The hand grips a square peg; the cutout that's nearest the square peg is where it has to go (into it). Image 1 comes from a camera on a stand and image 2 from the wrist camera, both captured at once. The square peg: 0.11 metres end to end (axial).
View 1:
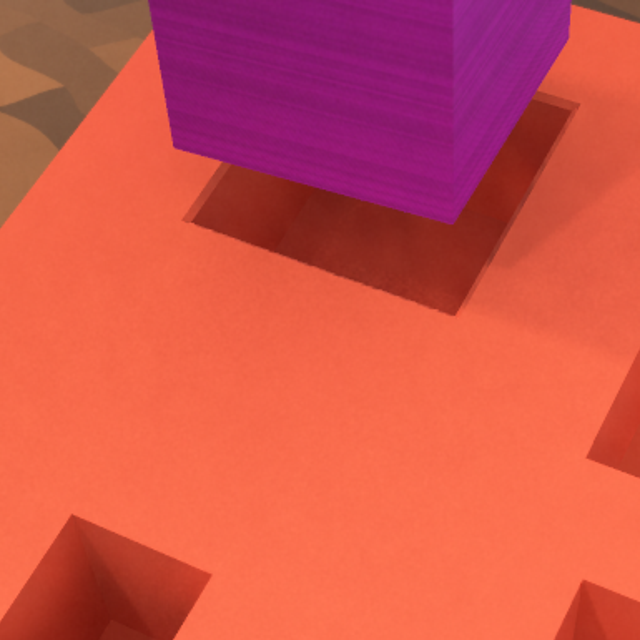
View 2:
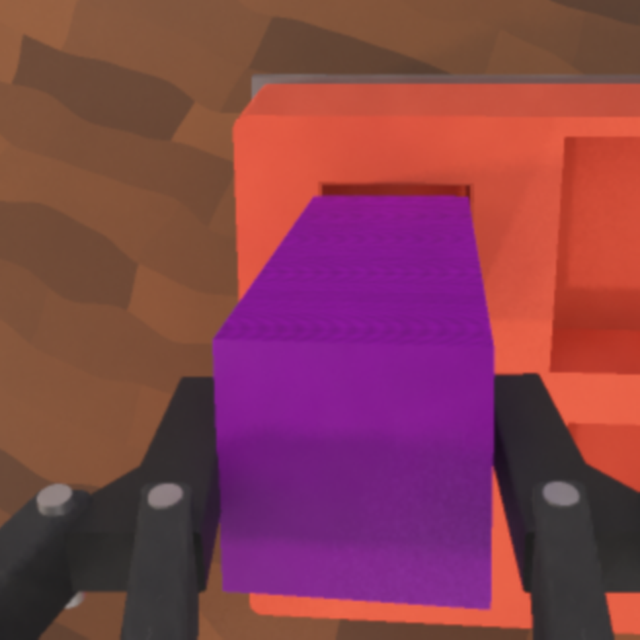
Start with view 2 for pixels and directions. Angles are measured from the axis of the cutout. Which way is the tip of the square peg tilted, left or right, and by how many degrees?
Right, 3 degrees
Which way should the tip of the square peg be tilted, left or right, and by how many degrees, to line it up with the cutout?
Left, 3 degrees
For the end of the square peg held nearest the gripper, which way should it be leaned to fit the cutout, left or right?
right
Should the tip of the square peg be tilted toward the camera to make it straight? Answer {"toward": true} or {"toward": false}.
{"toward": true}
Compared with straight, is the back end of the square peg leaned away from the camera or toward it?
Toward the camera
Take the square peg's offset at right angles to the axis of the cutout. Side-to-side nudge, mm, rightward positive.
1.2 mm
